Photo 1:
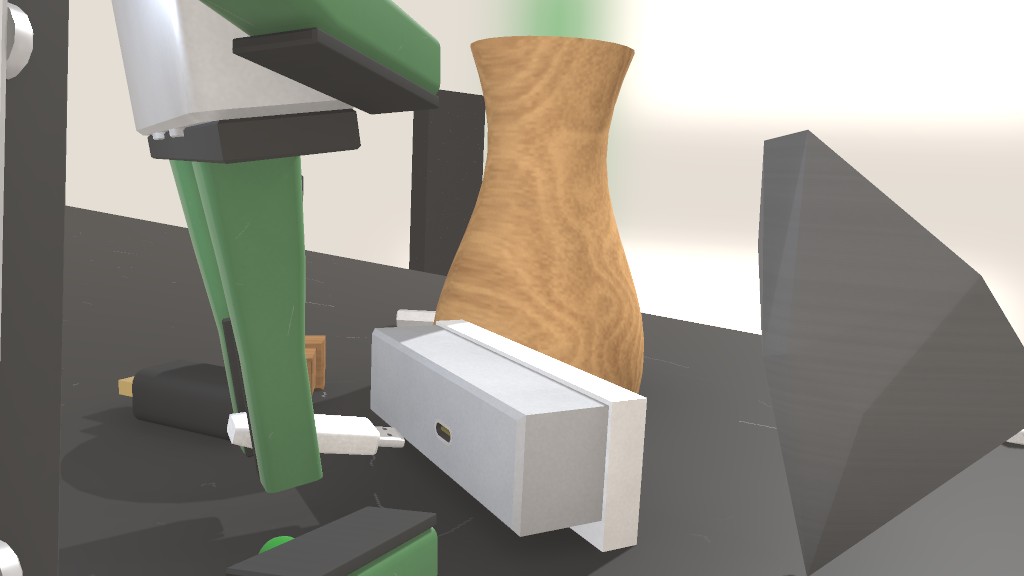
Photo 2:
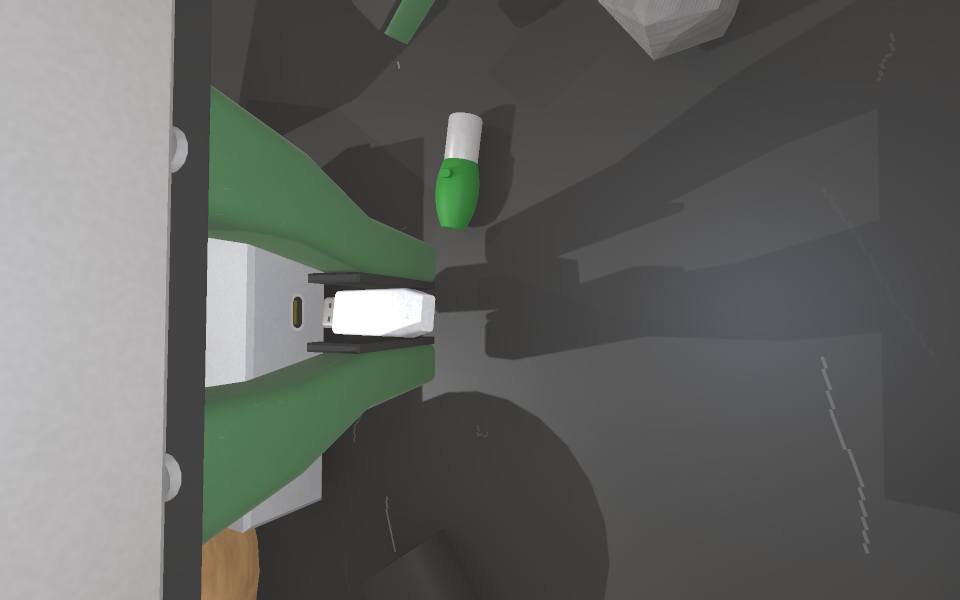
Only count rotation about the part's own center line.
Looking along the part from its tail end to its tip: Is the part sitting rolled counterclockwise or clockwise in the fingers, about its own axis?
clockwise

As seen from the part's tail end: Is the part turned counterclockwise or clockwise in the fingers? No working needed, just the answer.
clockwise
